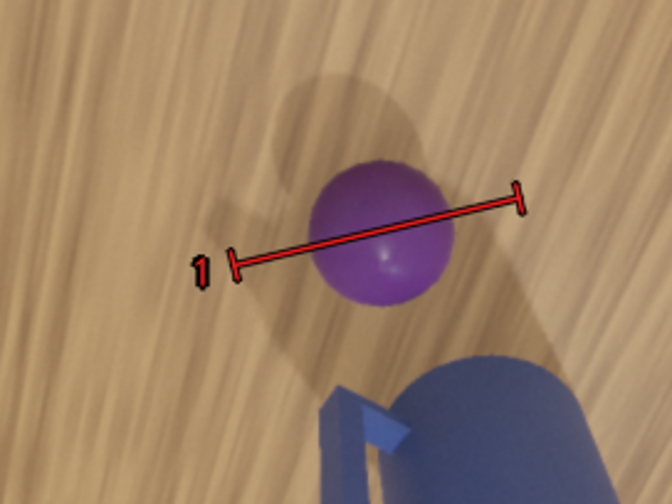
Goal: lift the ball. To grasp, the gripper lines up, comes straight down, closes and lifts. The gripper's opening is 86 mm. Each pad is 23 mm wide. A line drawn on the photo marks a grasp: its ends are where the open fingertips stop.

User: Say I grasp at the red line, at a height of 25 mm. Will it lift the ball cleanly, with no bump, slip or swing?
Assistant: Yes
